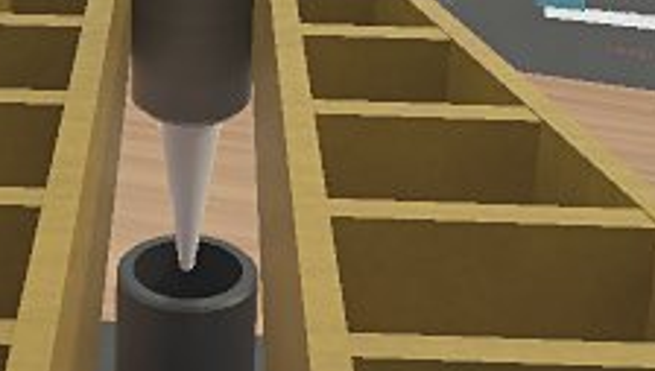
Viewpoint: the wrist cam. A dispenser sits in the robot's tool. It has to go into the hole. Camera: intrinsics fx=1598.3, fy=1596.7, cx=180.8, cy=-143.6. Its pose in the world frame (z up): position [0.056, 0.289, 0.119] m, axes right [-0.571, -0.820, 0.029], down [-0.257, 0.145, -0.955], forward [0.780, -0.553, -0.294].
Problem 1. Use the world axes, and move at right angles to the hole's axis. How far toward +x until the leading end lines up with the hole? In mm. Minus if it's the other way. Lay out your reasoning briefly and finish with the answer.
Move to the right ≈ 0.1 mm, along [-0.59, -0.81, 0.00]
Move further from the camera ≈ 2.5 mm, along [0.81, -0.59, 0.00]
x: 0.1 × -0.59 + 2.5 × 0.81 = 2.0 mm
Answer: 2.0

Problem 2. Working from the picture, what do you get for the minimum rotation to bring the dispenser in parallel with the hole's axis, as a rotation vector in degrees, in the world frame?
[1, 0, 0]

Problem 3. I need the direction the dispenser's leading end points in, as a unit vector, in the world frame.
[0.00, -0.01, -1.00]

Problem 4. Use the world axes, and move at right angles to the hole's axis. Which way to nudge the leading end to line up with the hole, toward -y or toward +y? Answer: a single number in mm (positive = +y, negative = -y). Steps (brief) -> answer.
Move to the right ≈ 0.1 mm, along [-0.59, -0.81, 0.00]
Move further from the camera ≈ 2.5 mm, along [0.81, -0.59, 0.00]
y: 0.1 × -0.81 + 2.5 × -0.59 = -1.6 mm
Answer: -1.6

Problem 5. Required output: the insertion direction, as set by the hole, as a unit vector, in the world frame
[0.00, 0.00, -1.00]

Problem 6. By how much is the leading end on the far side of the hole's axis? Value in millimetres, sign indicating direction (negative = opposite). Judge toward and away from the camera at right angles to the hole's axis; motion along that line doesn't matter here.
-2.5

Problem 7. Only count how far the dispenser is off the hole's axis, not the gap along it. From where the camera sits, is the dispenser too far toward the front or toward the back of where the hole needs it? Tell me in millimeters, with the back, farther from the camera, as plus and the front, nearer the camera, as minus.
-2.5 mm
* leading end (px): (186, 266)
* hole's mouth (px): (187, 268)
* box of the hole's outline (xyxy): [132, 239, 242, 299]
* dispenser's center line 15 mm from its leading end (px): (189, 130)
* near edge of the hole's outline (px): (186, 299)
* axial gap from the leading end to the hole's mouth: 1.8 mm
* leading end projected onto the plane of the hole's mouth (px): (186, 282)
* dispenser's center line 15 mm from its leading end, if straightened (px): (191, 130)
